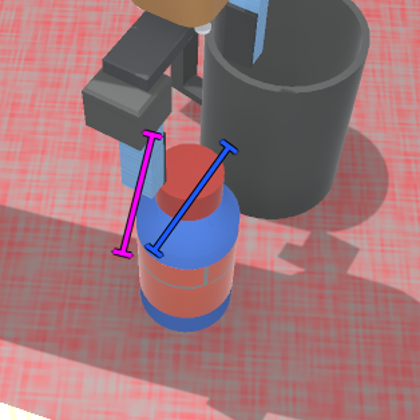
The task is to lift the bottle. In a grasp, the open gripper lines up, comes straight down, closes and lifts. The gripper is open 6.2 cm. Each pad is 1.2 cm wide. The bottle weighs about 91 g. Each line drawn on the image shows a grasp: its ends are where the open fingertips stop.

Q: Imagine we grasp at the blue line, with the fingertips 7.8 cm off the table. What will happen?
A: It's held firmly, and lifts cleanly.
